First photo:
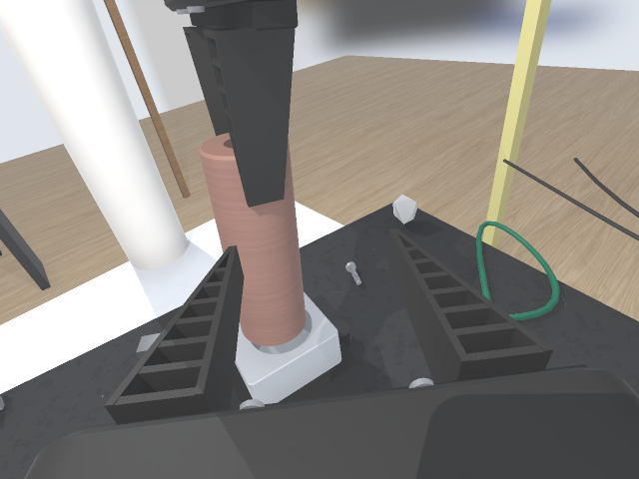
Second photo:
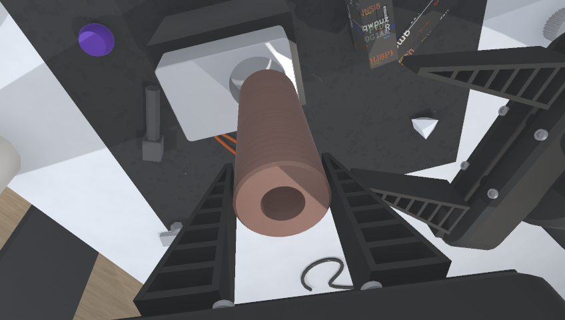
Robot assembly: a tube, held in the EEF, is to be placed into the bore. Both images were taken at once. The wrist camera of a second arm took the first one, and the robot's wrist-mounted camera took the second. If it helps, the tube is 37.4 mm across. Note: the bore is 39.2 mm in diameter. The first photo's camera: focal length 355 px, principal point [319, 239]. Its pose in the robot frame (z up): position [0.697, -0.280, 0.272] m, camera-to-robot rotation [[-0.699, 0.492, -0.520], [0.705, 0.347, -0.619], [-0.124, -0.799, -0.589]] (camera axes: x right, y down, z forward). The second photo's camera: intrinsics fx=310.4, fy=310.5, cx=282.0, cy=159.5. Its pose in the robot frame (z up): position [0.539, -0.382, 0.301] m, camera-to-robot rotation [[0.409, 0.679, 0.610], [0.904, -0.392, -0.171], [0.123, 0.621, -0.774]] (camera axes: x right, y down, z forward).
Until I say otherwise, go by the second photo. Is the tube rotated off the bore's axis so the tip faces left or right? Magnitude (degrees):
1 degree right
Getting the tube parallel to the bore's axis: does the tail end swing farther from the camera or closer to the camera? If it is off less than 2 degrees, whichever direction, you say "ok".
Farther
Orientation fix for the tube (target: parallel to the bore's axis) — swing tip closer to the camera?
Yes
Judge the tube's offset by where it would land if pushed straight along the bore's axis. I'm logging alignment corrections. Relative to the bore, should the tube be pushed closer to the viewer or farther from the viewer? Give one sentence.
It should be pushed closer to the viewer.
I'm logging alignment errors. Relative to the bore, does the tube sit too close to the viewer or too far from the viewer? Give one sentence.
It sits too far from the viewer.
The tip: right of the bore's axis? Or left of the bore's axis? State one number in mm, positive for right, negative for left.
5.0
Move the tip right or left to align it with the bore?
Left
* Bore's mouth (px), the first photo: [280, 326]
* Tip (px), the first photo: [273, 320]
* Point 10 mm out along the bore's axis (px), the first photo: [277, 315]
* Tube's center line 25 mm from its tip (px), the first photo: [268, 287]
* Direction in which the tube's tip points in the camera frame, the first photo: [0.05, 0.84, 0.54]
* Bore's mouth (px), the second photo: [258, 85]
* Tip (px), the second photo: [268, 97]
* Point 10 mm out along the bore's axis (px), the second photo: [259, 91]
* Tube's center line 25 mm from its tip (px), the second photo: [270, 113]
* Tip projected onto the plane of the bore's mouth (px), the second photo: [266, 88]
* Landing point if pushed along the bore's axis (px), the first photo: [278, 335]
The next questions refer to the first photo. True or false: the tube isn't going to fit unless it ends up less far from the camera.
False
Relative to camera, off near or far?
Near
